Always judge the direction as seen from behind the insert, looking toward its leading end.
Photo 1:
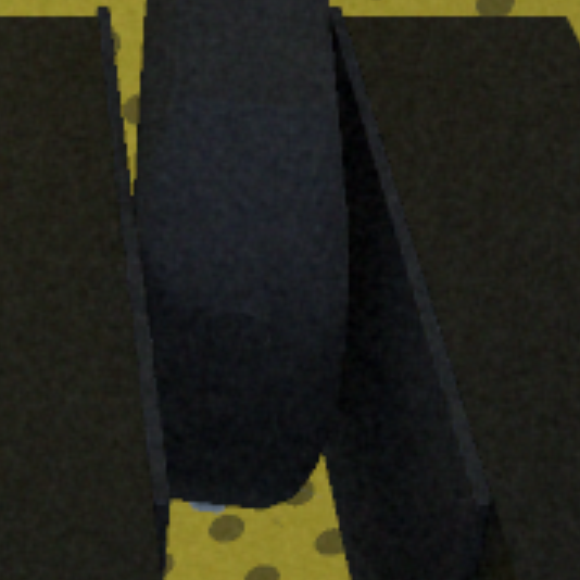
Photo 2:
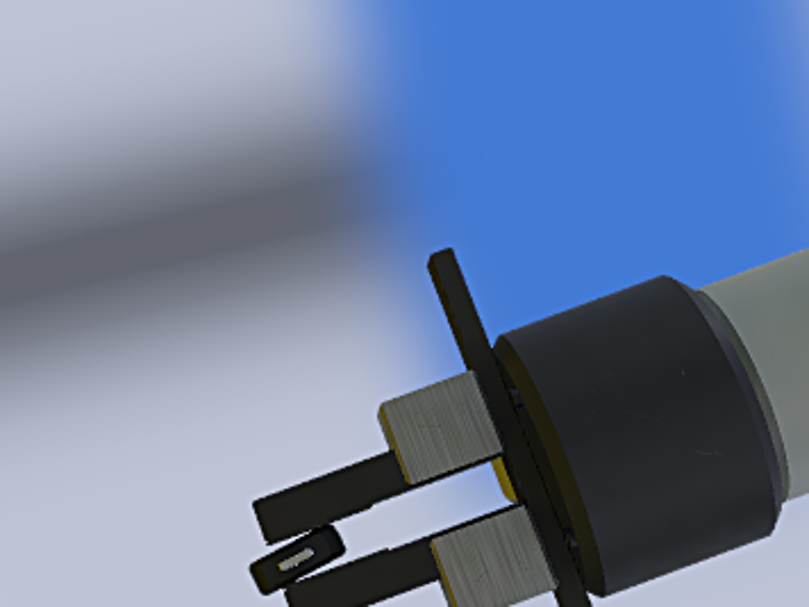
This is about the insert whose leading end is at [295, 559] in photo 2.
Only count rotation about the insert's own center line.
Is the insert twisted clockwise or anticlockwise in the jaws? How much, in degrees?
8 degrees clockwise
